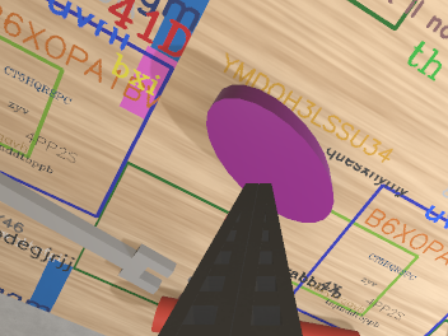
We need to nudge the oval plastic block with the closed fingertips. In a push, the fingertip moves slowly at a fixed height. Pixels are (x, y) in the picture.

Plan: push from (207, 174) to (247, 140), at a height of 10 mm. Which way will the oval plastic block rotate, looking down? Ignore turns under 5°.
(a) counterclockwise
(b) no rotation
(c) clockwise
c
